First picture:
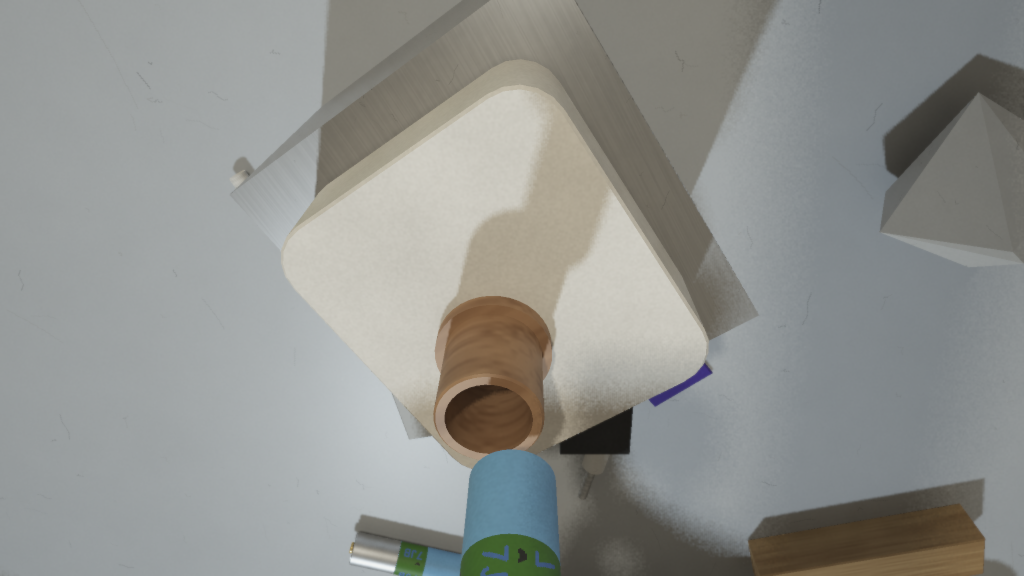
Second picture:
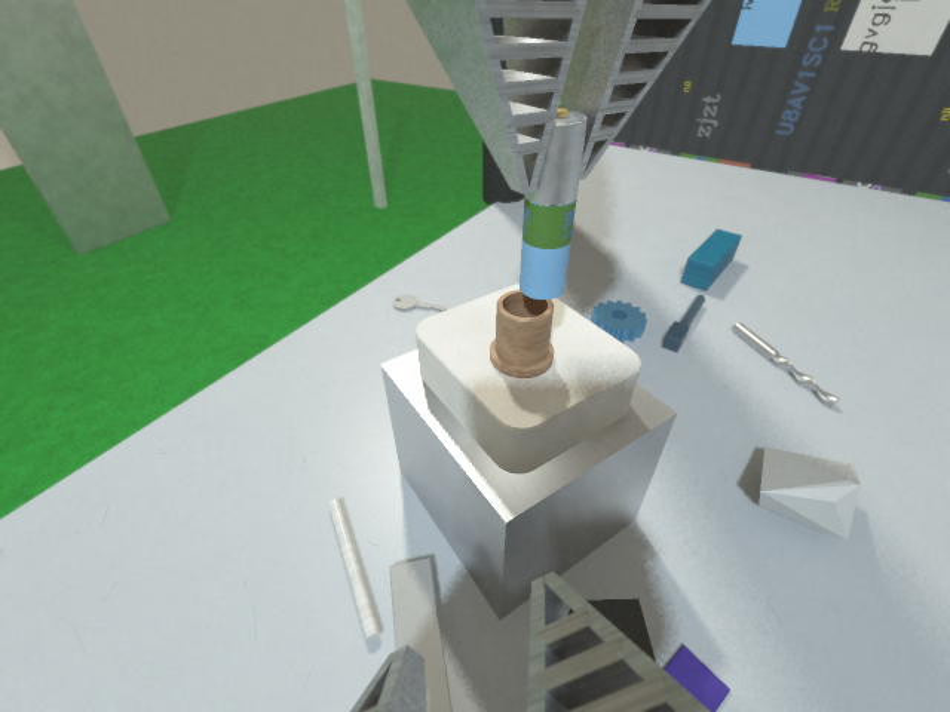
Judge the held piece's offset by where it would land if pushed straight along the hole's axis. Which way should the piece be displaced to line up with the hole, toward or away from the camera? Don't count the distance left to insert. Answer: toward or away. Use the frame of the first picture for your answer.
toward
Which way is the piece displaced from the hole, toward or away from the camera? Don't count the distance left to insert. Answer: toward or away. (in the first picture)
away
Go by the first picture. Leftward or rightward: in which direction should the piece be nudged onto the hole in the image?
Leftward
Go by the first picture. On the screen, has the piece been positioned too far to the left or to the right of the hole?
It has been positioned too far to the right.
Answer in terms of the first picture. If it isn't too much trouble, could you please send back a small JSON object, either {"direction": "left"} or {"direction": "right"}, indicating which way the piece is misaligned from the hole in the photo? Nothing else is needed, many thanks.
{"direction": "right"}
